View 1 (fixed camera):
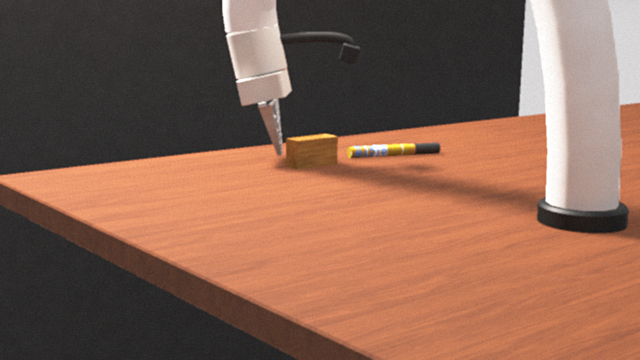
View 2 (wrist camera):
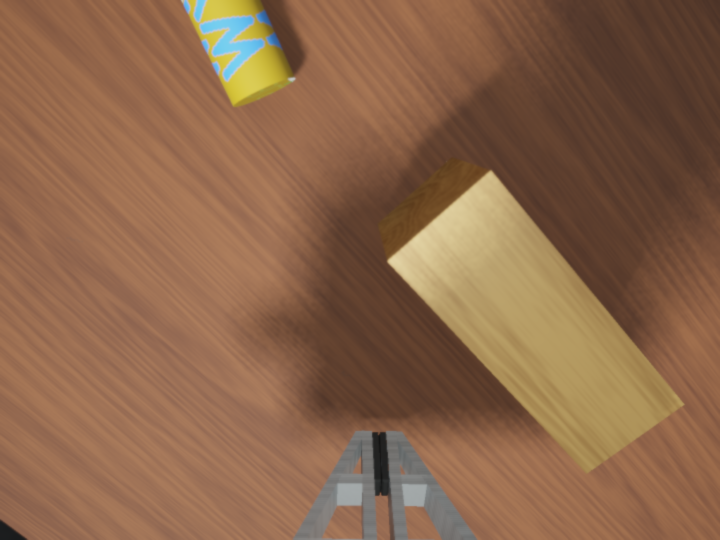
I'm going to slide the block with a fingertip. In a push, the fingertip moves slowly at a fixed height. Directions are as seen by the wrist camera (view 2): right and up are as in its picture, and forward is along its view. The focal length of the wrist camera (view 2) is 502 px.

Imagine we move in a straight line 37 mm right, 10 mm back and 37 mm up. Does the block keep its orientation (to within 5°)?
No

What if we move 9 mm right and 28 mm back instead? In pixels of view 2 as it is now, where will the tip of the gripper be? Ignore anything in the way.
[419, 479]

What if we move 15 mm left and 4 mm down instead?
[325, 453]

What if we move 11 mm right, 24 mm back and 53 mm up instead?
[428, 254]
